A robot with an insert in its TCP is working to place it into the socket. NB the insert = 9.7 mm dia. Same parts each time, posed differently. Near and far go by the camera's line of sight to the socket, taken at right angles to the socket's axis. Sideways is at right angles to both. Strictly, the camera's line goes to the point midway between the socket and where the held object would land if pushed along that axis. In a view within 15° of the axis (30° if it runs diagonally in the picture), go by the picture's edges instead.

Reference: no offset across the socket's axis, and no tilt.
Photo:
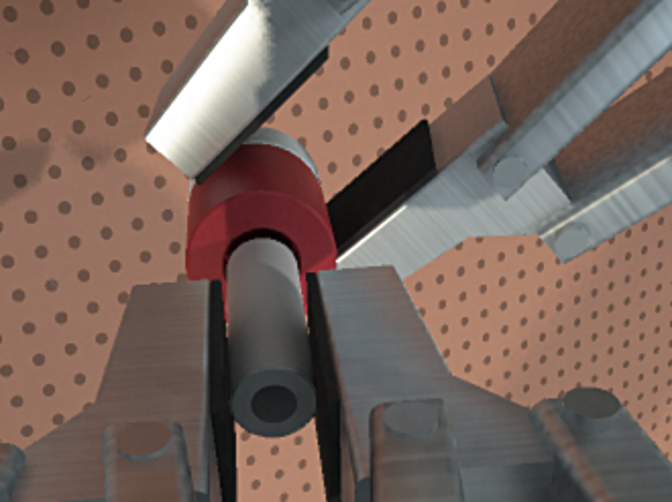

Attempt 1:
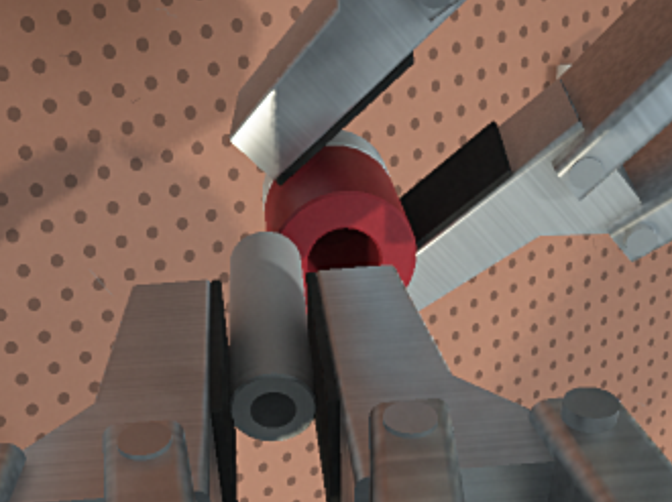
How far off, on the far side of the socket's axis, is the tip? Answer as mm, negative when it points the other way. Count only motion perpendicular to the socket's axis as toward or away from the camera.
-4.6
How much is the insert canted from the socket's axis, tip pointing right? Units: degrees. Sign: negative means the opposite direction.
2
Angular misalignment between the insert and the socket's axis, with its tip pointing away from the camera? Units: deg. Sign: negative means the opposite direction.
-3
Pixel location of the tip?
(265, 263)
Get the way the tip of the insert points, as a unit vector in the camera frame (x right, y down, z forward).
[-0.04, -0.67, 0.74]

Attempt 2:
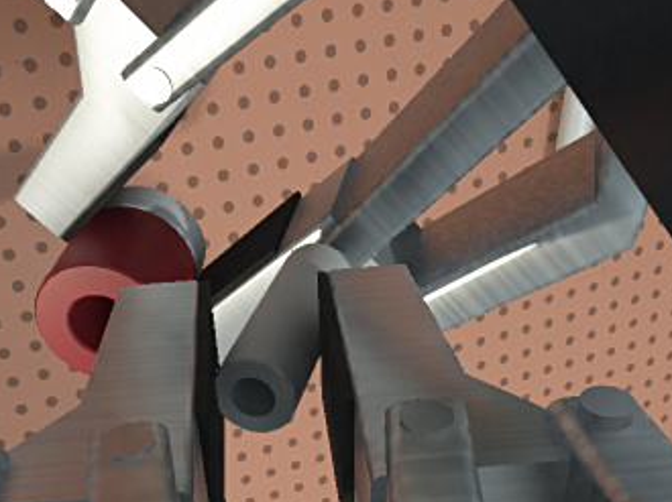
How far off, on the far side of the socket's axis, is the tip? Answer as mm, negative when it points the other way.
-22.3
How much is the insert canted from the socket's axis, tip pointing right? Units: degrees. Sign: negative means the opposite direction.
8
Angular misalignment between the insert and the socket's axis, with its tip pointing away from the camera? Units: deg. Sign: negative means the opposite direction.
2
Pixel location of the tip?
(316, 276)
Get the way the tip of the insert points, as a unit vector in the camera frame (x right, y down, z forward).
[0.25, -0.58, 0.77]

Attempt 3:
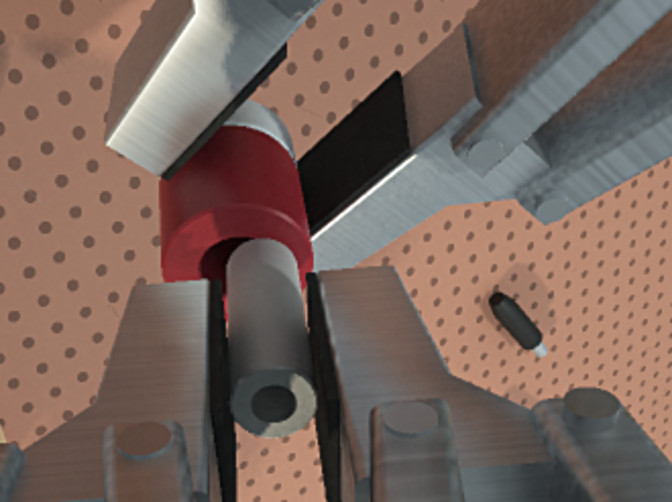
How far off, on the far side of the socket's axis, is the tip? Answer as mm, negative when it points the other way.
-0.2
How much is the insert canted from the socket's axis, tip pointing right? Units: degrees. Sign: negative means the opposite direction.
1
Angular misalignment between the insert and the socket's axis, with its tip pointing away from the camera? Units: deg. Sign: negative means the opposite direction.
14
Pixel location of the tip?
(262, 271)
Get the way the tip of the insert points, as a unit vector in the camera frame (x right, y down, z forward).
[-0.06, -0.63, 0.78]

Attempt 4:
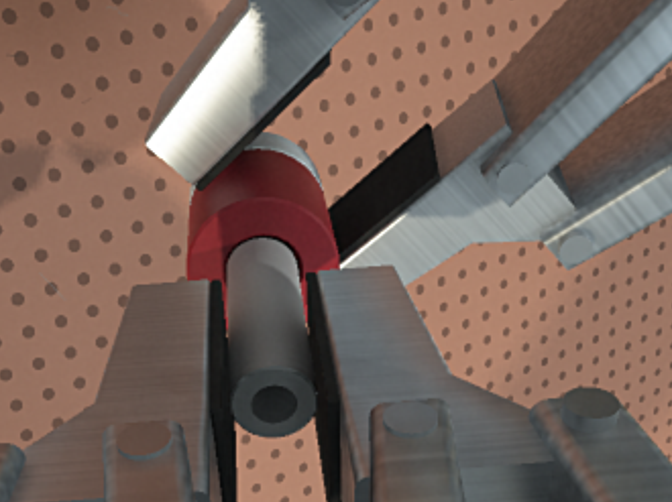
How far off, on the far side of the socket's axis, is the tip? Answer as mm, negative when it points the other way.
-0.3
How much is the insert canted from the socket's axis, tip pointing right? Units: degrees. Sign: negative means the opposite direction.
0
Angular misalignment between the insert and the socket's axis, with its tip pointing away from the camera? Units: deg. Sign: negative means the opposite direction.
0
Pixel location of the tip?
(262, 271)
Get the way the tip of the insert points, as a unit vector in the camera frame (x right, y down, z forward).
[-0.06, -0.63, 0.78]

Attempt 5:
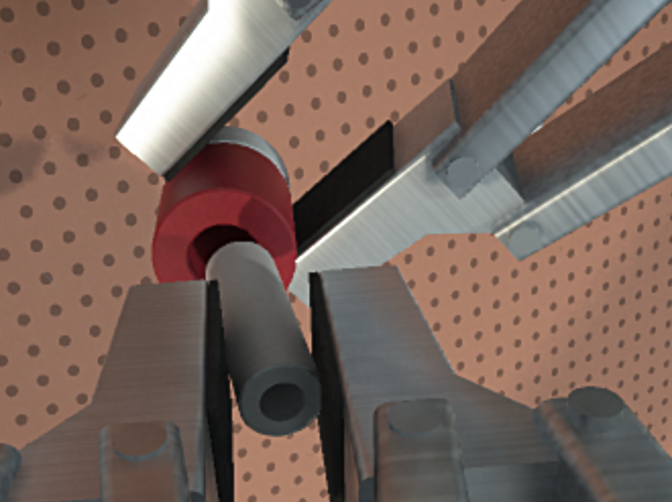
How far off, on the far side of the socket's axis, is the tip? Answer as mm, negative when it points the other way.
-1.7
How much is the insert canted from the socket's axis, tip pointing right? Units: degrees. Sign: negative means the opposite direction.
-8
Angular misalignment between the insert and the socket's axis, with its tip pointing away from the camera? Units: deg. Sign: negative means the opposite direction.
1
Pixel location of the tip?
(240, 274)
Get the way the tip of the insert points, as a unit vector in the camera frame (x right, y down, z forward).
[-0.18, -0.60, 0.78]

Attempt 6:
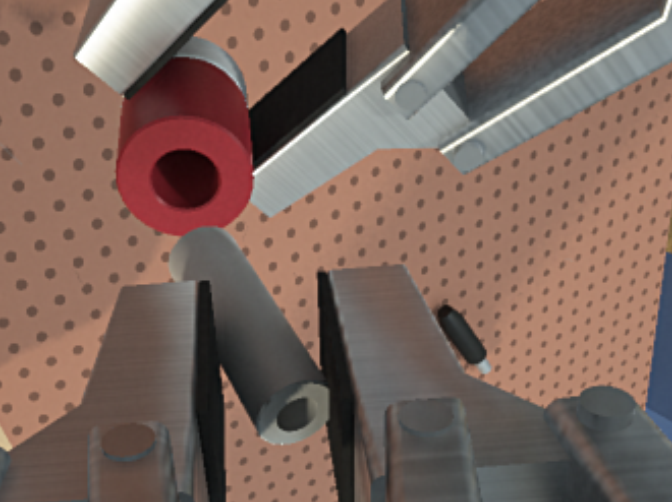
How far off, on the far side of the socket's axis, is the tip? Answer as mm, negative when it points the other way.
-3.6
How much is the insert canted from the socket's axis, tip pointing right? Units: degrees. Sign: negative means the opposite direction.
-19
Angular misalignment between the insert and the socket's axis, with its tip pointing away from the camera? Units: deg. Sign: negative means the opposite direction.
3
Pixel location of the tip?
(203, 258)
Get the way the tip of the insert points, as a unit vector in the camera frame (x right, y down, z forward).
[-0.39, -0.69, 0.61]

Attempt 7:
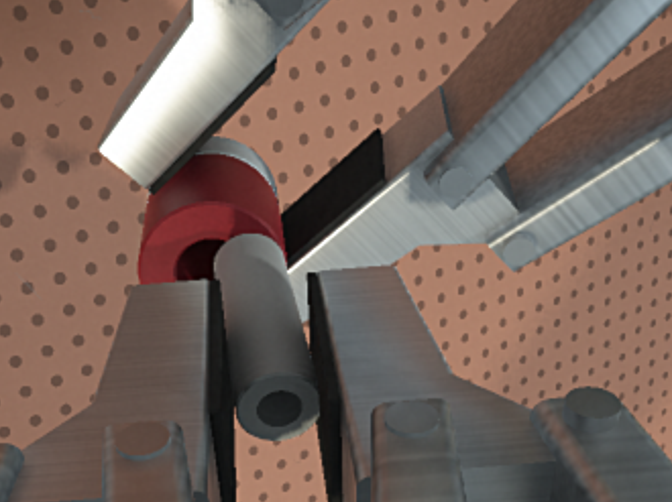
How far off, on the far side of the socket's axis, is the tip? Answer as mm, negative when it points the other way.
-3.0
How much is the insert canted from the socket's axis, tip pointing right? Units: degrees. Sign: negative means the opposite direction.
-4
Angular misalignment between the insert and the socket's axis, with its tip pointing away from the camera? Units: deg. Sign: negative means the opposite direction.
-3
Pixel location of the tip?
(249, 265)
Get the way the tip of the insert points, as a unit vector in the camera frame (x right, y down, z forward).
[-0.13, -0.66, 0.74]
